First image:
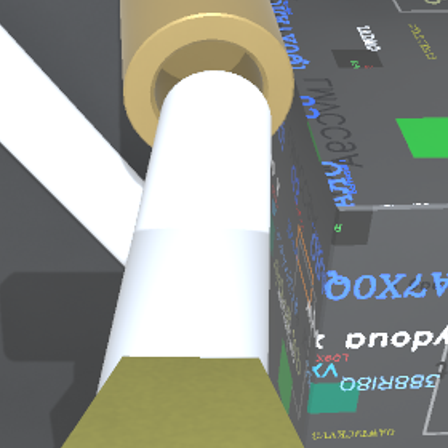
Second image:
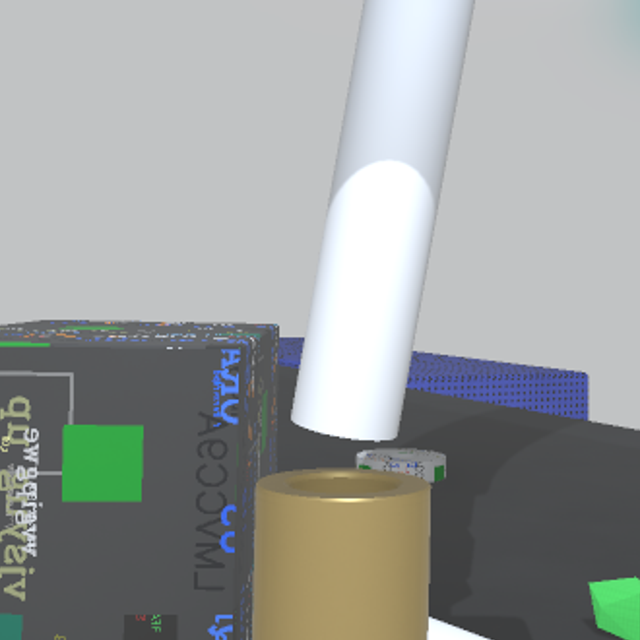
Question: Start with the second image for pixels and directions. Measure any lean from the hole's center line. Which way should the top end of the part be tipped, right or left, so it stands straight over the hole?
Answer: It should be tipped left.
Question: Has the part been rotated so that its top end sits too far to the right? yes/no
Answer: yes
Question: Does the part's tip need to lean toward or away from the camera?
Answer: It needs to lean toward the camera.
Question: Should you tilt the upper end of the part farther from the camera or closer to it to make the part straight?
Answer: farther
